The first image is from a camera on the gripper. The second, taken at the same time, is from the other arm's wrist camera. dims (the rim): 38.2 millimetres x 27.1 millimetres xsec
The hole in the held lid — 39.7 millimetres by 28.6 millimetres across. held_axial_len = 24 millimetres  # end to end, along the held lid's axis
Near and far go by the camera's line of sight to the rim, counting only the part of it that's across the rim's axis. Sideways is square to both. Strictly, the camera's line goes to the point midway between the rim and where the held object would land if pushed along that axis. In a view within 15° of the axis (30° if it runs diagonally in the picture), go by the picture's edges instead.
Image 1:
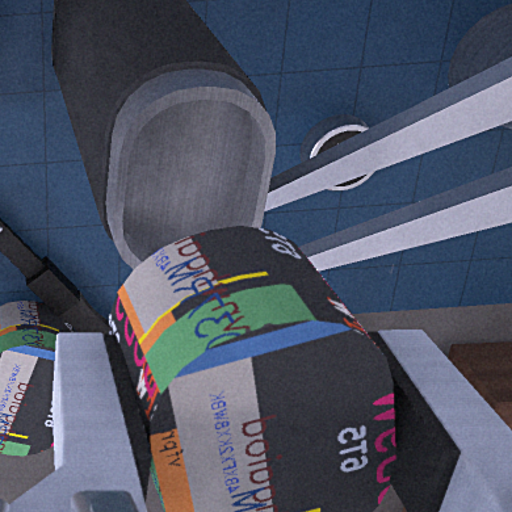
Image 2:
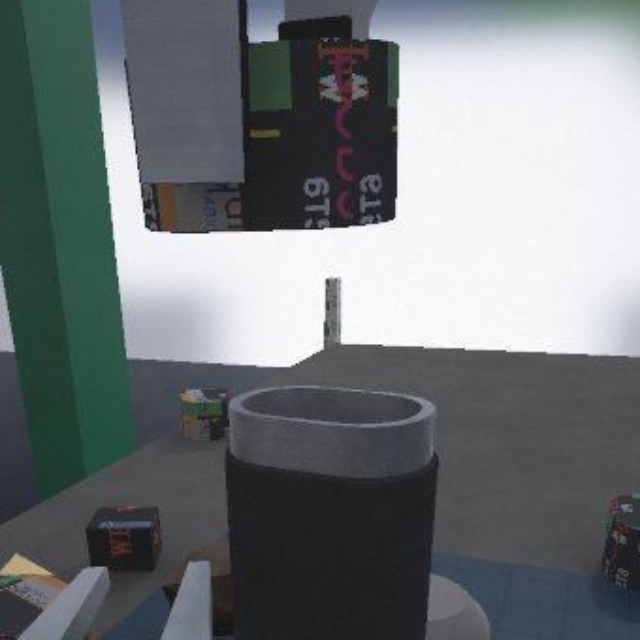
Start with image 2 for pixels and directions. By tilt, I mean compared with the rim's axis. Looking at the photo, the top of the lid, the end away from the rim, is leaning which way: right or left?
left

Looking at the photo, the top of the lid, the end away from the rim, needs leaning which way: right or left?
right

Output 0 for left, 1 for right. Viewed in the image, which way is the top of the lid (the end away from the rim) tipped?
0

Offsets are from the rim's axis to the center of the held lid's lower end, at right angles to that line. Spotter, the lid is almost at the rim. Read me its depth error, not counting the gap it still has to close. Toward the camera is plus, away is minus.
-6 mm

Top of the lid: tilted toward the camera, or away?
Toward

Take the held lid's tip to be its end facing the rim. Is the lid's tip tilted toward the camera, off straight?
No.

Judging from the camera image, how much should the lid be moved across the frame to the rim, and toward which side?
10 mm toward the right

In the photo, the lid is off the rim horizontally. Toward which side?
The left side

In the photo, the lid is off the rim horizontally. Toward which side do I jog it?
The right side
